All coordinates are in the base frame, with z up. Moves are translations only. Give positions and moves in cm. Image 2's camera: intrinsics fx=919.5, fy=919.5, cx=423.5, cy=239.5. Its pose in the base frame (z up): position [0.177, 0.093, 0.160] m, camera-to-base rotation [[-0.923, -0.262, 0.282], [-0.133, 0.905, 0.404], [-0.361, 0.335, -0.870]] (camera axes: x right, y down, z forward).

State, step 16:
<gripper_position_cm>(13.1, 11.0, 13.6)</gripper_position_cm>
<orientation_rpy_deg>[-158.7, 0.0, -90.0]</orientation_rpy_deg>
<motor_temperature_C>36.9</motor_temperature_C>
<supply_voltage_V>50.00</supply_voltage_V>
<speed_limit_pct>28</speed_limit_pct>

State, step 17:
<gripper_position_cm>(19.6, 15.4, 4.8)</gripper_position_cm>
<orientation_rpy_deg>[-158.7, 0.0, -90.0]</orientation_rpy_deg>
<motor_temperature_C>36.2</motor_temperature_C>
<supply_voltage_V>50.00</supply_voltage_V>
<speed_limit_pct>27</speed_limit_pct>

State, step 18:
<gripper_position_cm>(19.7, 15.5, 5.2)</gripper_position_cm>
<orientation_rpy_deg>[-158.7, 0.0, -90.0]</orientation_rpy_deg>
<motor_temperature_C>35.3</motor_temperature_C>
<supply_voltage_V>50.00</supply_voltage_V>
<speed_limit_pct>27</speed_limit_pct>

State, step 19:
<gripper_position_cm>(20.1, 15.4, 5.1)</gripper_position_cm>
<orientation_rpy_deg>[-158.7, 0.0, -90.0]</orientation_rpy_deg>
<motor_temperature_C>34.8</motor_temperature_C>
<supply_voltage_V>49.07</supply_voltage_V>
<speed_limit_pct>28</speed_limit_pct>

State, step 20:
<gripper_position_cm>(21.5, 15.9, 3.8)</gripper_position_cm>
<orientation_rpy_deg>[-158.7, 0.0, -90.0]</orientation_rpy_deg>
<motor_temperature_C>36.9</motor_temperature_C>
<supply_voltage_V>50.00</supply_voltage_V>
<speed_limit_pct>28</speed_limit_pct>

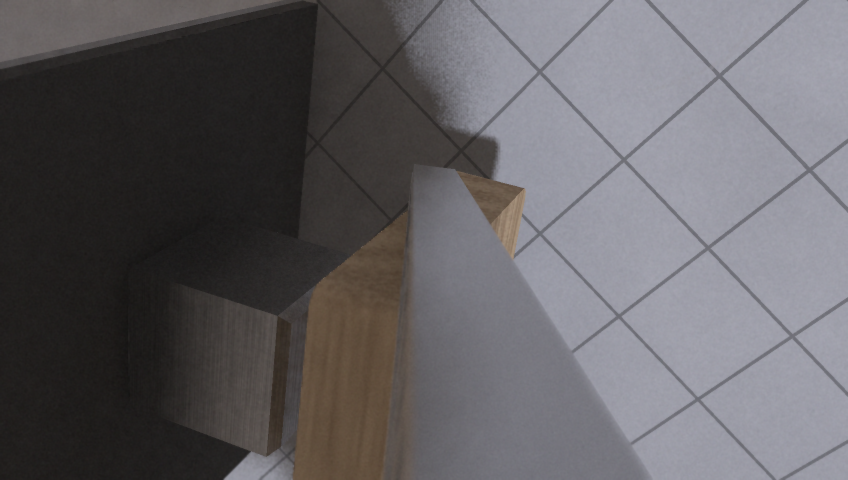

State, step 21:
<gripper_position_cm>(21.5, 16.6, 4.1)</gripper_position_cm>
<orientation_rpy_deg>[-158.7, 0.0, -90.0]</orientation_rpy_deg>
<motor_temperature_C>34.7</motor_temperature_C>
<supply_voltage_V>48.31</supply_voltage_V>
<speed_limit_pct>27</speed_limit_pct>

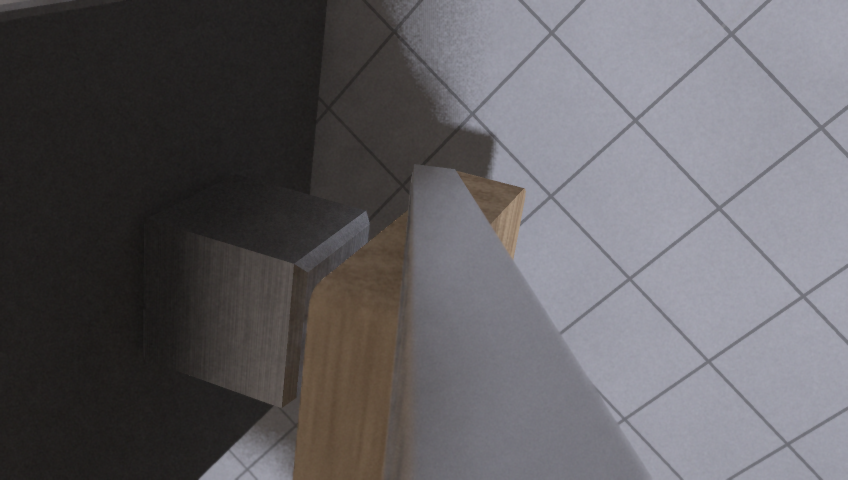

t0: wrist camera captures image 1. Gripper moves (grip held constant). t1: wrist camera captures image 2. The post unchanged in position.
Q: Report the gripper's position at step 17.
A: (19.6, 15.4, 4.8)
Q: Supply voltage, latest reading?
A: 48.31 V
